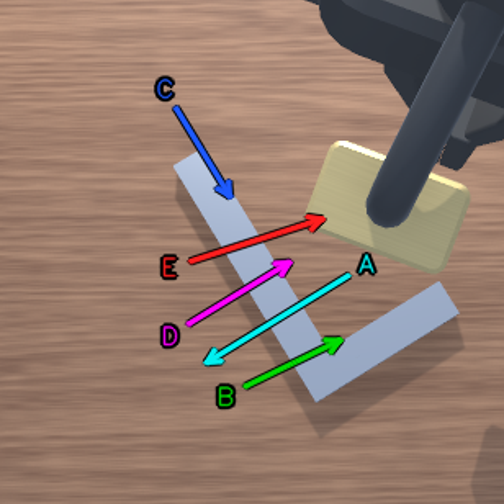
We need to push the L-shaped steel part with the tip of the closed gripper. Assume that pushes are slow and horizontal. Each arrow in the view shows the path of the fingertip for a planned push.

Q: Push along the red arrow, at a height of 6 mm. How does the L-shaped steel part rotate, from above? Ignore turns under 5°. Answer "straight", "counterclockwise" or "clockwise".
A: clockwise
